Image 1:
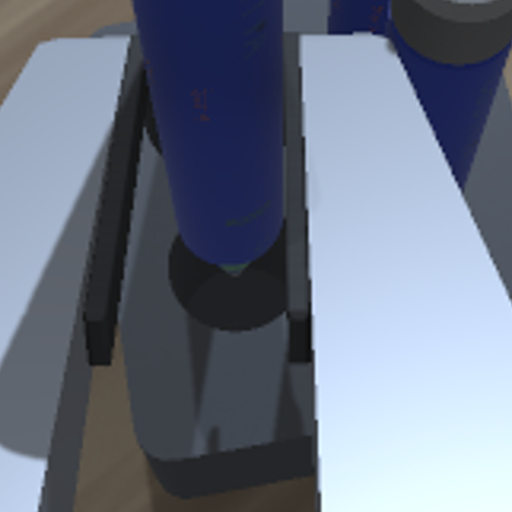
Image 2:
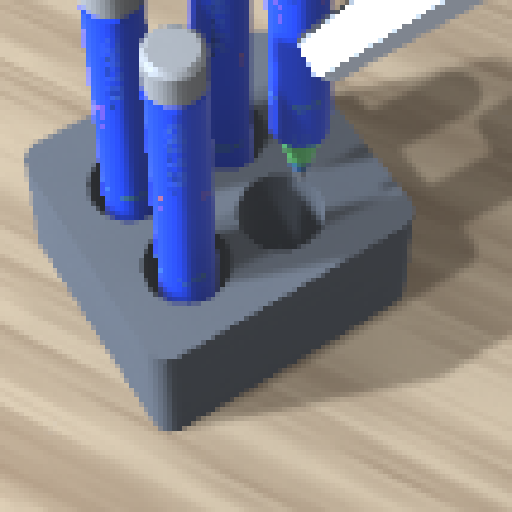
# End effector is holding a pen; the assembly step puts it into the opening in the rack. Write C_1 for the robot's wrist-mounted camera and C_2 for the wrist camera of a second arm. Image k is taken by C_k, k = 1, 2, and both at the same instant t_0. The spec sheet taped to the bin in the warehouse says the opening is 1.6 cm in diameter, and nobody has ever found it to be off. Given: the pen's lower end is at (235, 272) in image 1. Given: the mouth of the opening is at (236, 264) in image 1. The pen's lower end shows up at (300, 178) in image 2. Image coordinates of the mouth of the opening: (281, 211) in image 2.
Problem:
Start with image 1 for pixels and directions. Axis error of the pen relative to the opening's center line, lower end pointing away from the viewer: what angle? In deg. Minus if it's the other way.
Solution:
-1

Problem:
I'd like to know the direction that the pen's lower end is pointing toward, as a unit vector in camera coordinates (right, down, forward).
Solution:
[0.01, 0.43, 0.90]

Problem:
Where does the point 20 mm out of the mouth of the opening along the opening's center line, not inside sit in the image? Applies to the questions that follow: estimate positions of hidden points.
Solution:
(230, 205)

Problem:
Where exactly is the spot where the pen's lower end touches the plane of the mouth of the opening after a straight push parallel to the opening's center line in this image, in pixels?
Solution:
(237, 295)

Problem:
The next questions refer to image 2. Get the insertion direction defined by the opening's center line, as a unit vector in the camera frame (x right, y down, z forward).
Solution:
[-0.02, 0.64, 0.76]

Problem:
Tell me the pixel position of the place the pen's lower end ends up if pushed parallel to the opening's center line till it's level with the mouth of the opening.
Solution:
(299, 204)

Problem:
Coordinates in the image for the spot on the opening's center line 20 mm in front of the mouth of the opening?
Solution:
(282, 150)

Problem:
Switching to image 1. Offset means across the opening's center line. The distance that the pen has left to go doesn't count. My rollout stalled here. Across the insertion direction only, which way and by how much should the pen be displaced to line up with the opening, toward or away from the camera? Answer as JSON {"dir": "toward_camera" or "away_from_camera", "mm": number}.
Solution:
{"dir": "away_from_camera", "mm": 4}

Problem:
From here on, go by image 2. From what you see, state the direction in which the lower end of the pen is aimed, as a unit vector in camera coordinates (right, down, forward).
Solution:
[-0.01, 0.64, 0.77]

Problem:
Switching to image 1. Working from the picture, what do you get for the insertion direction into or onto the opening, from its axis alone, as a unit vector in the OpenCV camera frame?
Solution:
[0.01, 0.41, 0.91]

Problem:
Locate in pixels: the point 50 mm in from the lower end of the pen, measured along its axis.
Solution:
(214, 65)
